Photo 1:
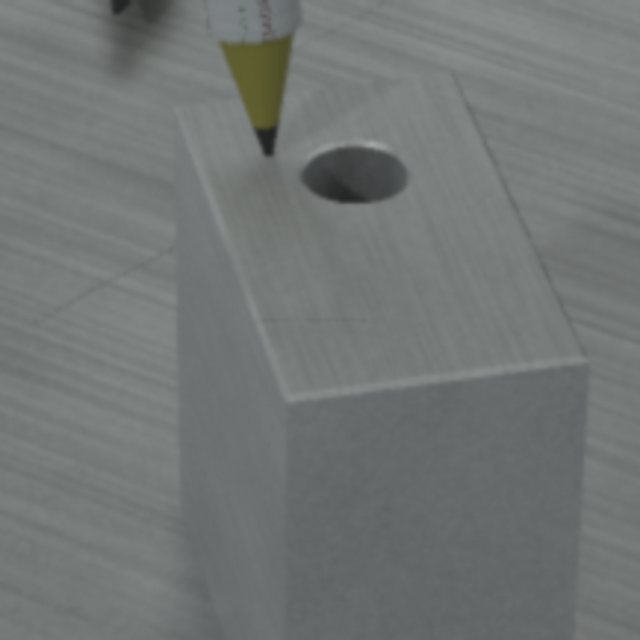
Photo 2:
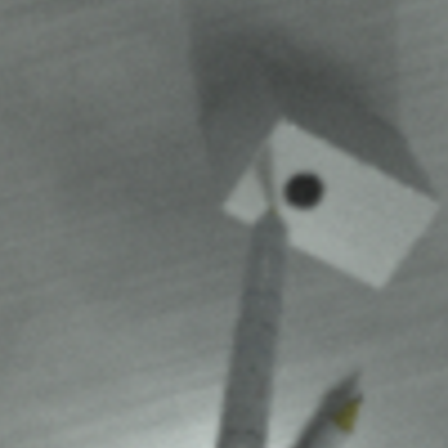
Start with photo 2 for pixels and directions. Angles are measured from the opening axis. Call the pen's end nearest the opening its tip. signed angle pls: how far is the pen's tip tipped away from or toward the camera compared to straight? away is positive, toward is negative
+7°

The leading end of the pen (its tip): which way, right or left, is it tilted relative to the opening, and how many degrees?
Right, 10°

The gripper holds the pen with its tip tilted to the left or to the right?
The tip is tilted to the right.

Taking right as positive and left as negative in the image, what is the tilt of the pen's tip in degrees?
10°

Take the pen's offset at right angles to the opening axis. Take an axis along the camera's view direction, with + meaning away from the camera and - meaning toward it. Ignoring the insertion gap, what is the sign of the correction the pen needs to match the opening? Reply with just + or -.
-

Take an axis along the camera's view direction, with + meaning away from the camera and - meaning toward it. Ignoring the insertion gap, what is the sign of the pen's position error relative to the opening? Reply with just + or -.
+

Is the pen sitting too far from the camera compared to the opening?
Yes

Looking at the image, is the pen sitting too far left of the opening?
Yes
